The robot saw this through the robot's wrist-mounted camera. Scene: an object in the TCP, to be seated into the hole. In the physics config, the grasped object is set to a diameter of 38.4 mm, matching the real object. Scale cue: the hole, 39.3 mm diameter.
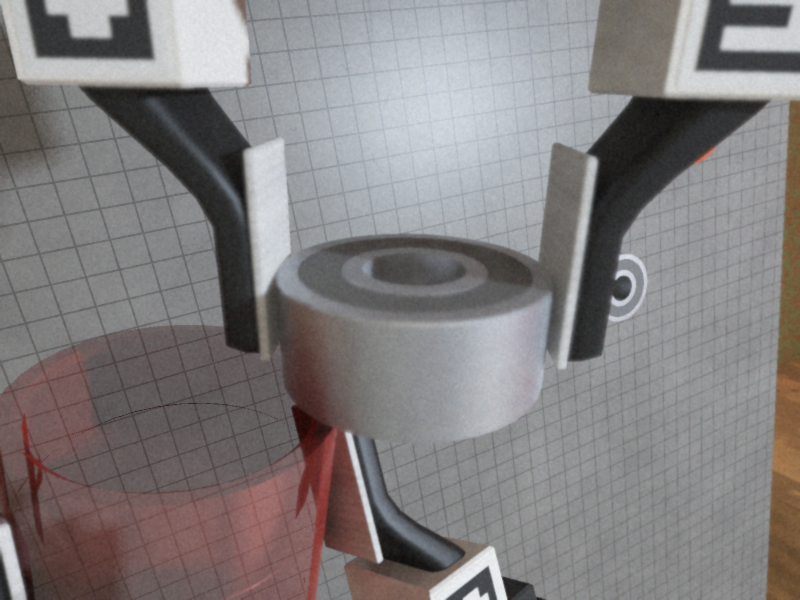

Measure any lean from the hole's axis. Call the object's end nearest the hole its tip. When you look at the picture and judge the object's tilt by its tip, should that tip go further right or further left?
The tip should go further left.

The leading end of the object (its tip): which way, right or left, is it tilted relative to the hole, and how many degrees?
Right, 7°

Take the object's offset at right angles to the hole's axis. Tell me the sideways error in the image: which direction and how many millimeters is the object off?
Right, 33.1 mm
